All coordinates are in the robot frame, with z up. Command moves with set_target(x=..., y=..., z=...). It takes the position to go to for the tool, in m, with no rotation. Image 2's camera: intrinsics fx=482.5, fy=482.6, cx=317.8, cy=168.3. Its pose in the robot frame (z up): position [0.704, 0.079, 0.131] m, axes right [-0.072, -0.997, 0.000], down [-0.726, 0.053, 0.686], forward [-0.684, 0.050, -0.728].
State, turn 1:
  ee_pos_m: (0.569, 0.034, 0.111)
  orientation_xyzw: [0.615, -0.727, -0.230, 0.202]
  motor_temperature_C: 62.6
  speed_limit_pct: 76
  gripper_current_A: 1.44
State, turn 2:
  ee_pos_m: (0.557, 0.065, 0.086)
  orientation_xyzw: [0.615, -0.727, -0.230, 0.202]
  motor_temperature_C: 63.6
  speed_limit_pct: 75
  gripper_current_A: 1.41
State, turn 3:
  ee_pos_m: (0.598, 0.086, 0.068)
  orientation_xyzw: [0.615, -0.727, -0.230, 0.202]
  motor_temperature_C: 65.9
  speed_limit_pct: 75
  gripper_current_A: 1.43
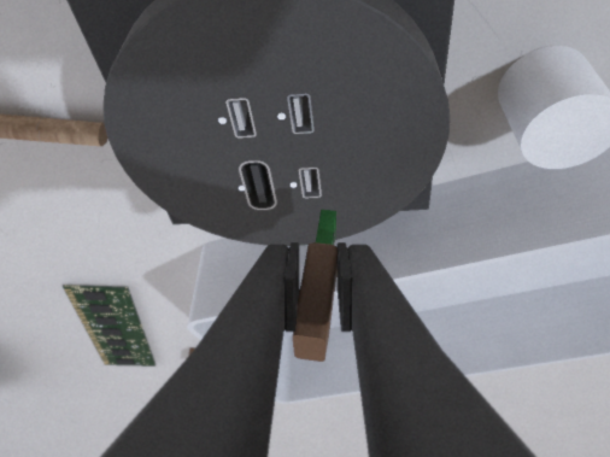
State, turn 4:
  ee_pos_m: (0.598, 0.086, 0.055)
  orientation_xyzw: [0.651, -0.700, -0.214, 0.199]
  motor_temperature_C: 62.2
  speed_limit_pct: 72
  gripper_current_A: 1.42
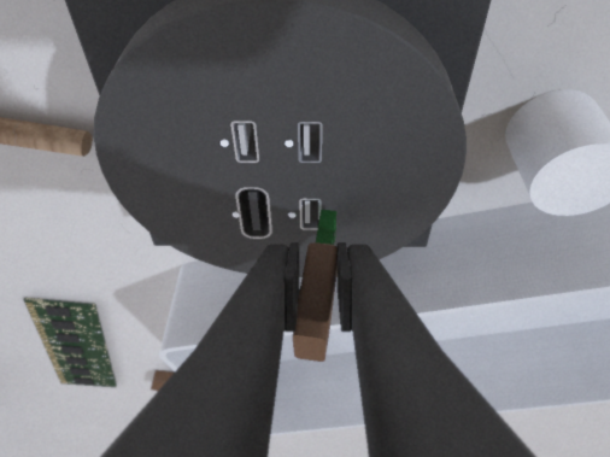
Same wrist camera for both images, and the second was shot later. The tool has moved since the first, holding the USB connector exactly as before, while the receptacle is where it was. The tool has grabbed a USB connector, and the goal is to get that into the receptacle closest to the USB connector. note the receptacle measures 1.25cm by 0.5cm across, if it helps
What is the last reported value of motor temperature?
62.2 C
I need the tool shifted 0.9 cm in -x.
set_target(x=0.589, y=0.086, z=0.055)
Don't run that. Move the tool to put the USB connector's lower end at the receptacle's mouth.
set_target(x=0.599, y=0.091, z=0.052)
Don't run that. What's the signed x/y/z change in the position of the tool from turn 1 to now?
(0.029, 0.052, -0.056)
